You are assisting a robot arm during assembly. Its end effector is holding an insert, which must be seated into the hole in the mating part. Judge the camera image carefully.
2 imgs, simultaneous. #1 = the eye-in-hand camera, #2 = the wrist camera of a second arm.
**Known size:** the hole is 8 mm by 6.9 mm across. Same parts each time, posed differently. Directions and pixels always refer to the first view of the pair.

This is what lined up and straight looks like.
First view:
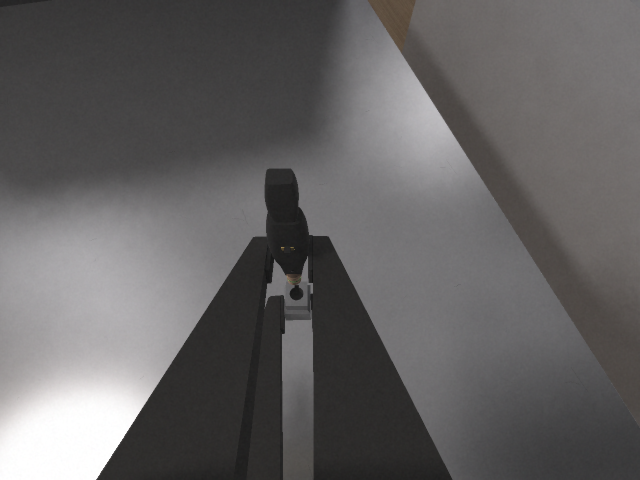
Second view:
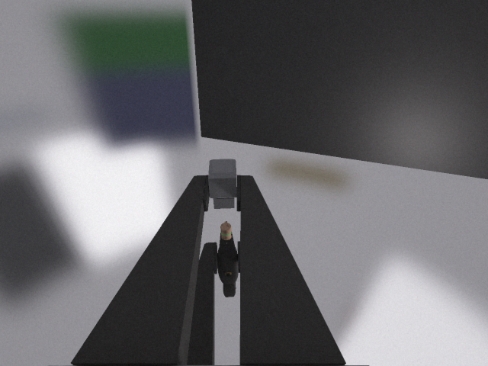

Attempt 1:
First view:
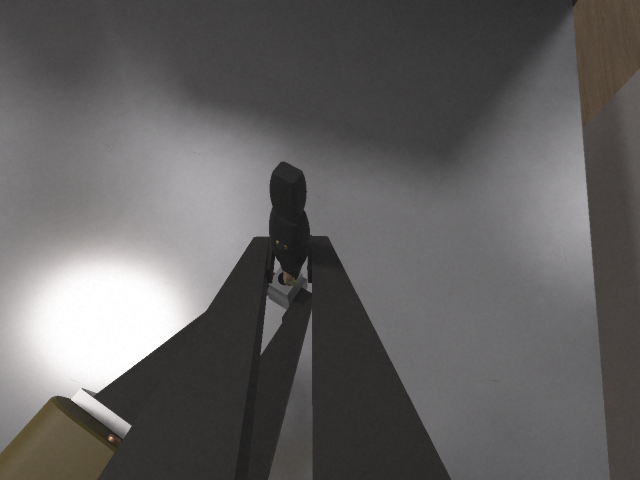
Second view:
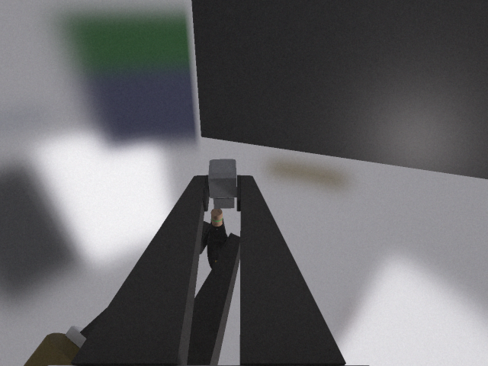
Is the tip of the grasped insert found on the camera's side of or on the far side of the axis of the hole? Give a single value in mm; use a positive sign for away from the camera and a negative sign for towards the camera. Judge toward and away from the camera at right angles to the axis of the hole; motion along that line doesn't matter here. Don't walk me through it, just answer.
-4.2
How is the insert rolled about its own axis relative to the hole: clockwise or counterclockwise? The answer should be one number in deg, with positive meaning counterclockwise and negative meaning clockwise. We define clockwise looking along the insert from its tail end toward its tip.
1
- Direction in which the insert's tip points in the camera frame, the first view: [-0.05, 0.49, 0.87]

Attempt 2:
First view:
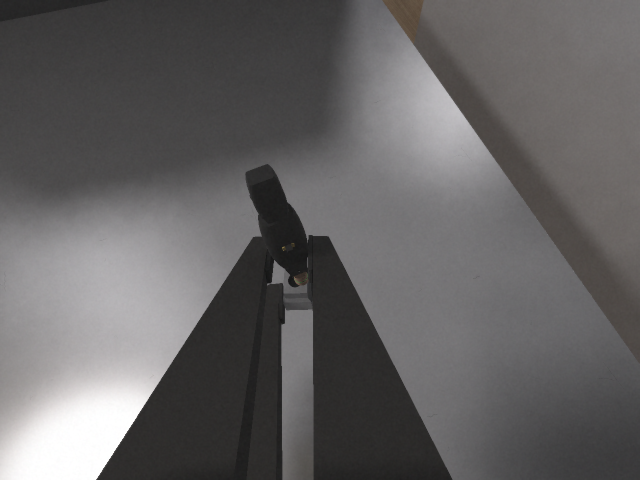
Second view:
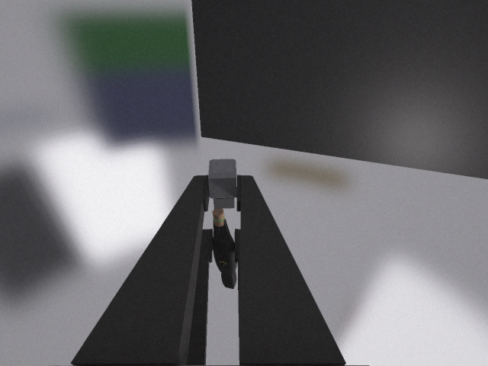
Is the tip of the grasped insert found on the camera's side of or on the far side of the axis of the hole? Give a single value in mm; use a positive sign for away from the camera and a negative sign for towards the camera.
-3.0
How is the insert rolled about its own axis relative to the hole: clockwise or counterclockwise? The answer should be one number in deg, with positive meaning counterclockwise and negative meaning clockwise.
20
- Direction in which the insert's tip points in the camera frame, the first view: [0.12, 0.47, 0.87]

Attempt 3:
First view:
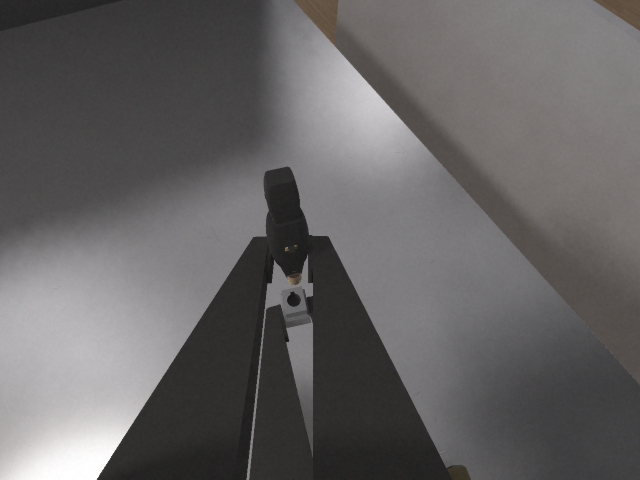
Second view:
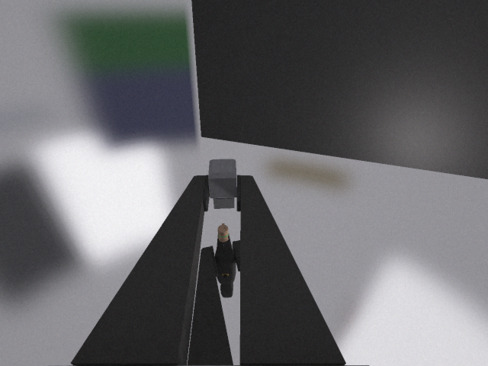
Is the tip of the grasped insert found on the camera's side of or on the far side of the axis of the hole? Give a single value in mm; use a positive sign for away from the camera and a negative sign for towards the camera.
1.9
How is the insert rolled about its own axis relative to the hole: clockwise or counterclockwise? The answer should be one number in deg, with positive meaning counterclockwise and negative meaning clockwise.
2
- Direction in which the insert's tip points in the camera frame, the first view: [0.00, 0.46, 0.89]

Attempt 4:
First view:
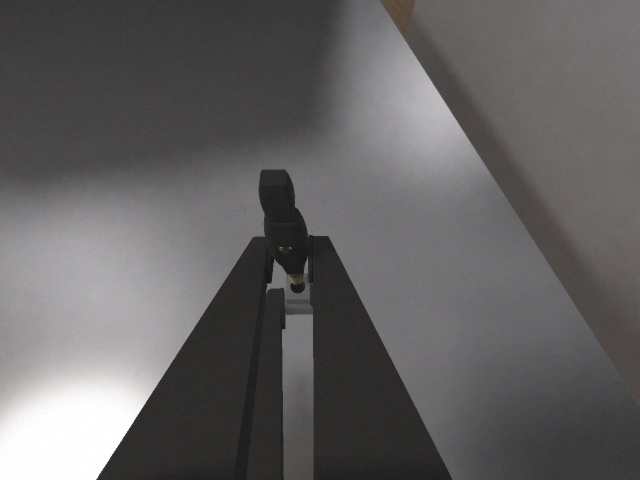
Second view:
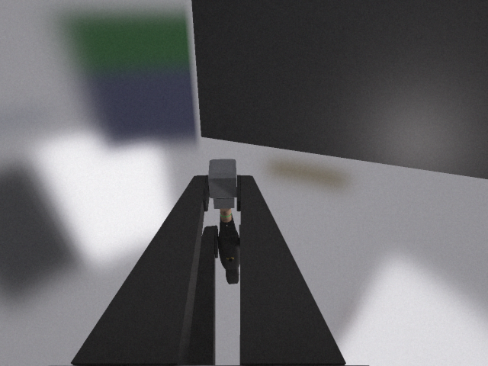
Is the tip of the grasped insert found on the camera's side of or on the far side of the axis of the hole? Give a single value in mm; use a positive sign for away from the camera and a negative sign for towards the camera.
1.5
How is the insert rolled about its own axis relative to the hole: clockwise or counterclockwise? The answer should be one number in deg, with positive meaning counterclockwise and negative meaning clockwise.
-2
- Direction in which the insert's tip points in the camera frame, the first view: [0.04, 0.46, 0.89]
